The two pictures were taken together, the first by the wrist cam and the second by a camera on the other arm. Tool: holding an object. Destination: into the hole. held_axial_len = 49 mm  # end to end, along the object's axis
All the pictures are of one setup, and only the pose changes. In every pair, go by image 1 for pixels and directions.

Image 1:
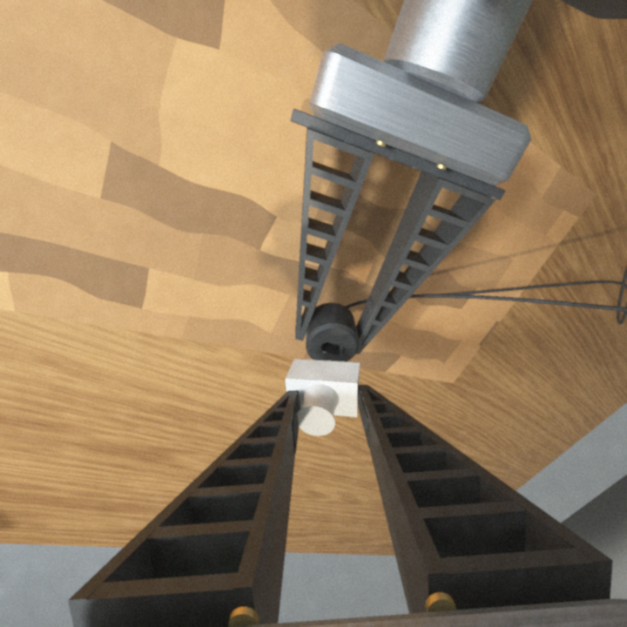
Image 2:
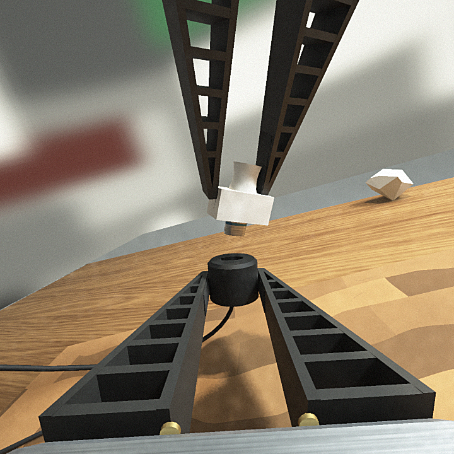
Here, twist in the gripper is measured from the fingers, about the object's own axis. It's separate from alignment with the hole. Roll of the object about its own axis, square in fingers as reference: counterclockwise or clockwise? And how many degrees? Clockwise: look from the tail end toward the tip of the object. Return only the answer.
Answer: clockwise, 2 degrees

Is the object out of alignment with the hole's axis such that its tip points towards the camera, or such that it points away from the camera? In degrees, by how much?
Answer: away, 9 degrees
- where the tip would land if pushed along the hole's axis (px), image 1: [328, 348]
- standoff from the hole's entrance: 17.1 mm

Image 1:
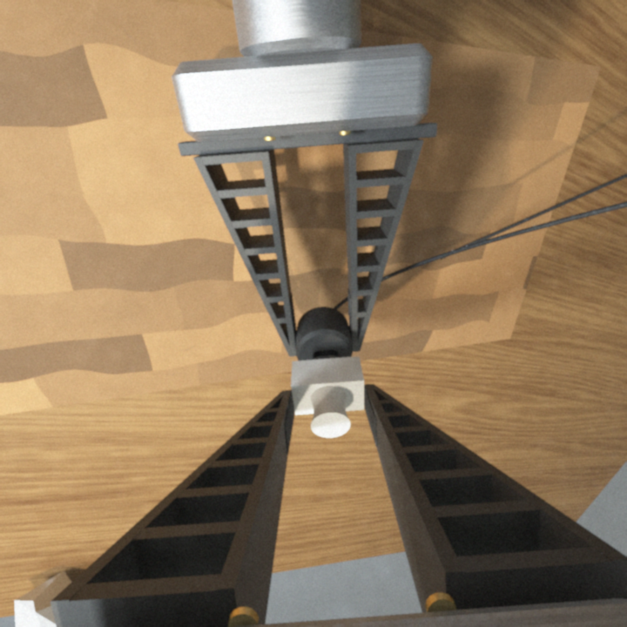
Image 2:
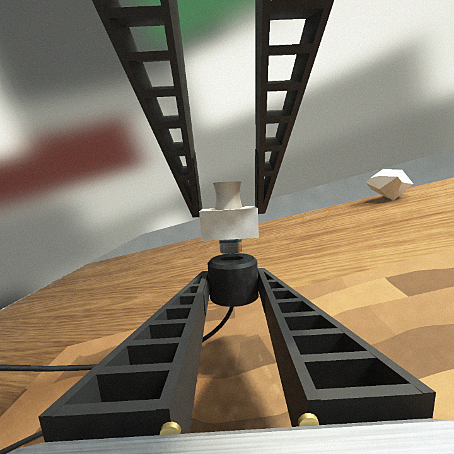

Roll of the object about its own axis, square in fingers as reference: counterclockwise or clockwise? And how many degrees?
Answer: 0 degrees

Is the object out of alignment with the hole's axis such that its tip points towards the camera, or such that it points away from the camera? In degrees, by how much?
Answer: 0 degrees
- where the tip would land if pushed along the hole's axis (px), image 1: [325, 355]
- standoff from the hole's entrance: 4.7 mm

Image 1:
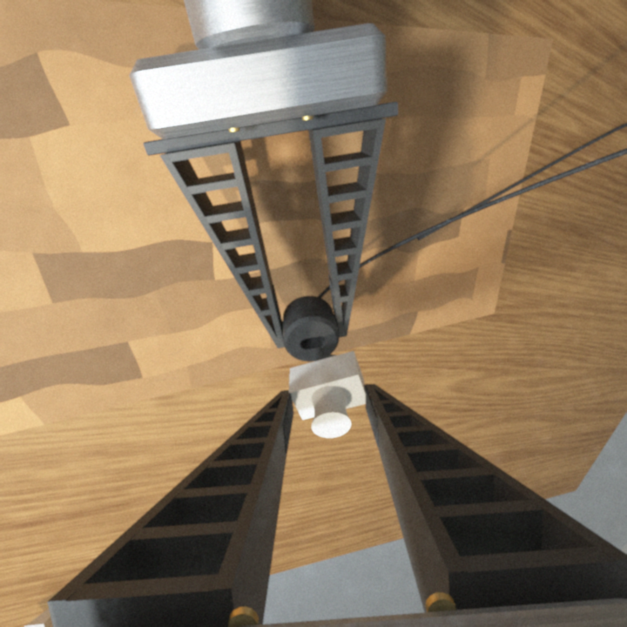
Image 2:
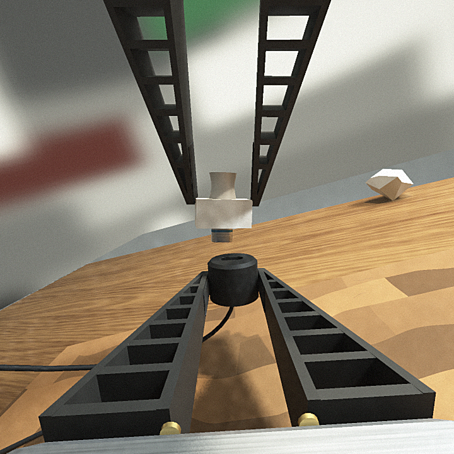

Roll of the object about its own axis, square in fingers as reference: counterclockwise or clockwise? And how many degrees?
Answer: counterclockwise, 14 degrees
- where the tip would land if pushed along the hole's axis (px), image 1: [324, 349]
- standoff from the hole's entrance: 11.5 mm

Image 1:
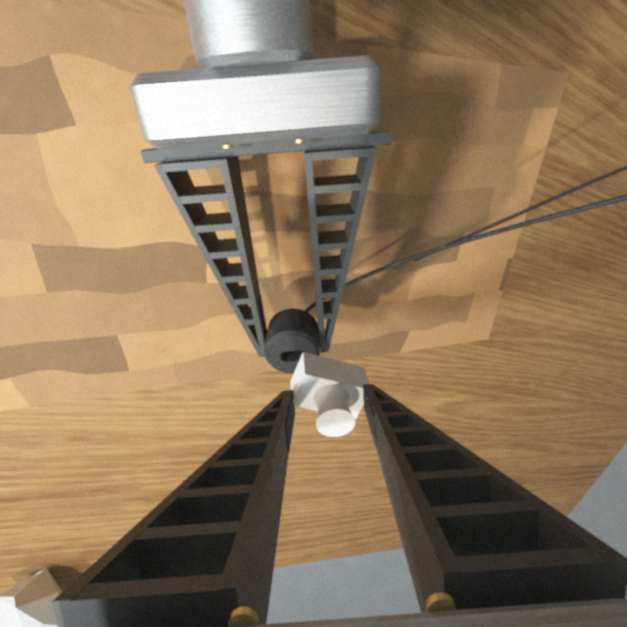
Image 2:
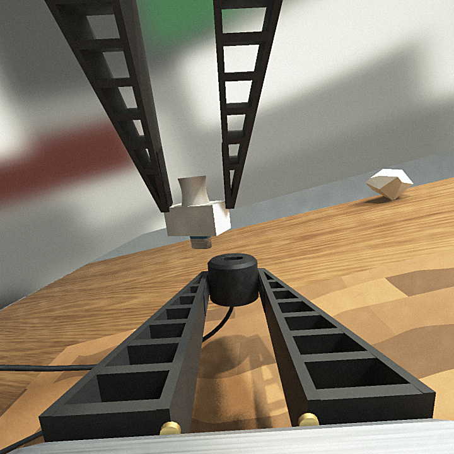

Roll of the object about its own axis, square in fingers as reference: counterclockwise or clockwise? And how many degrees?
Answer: clockwise, 25 degrees

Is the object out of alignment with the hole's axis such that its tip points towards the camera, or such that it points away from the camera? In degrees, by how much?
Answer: away, 3 degrees
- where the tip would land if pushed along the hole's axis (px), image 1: [325, 353]
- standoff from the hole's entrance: 9.3 mm
